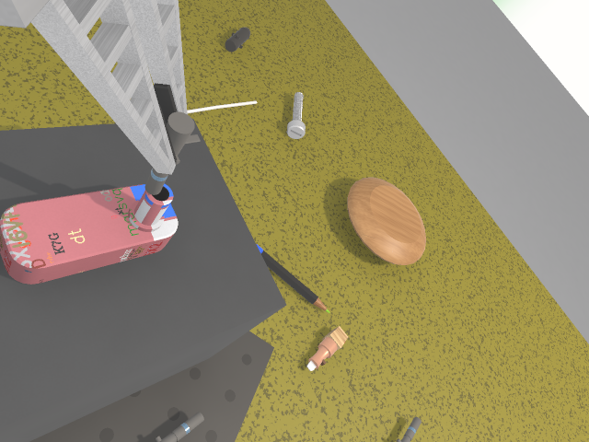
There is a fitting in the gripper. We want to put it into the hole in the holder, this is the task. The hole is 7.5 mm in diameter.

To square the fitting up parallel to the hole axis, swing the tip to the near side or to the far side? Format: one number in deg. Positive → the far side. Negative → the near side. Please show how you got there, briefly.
If it were straight, the fitting would be seen about 37° from end-on
It's seen about 33° from end-on
Its back end leans 37 - 33 = 4° to the near side, so its tip points to the far side
=> -4

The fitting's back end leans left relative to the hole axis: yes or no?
yes

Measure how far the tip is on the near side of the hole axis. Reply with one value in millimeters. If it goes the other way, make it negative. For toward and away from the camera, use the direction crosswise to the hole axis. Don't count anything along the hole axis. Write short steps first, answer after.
Tip at (152, 188), hole at (160, 192)
Gap along the axis ≈ 1.9 mm
Pushed straight in, it lands at (151, 190)
Its miss has a component of 2.4 px to the near side
Scale that way ≈ 1.9 px/mm
Offset = 2.4 / 1.9 = 1.3 mm
=> 1.3
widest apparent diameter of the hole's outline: 18 px
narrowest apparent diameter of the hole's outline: 14 px
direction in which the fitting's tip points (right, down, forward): [-0.45, 0.45, 0.77]
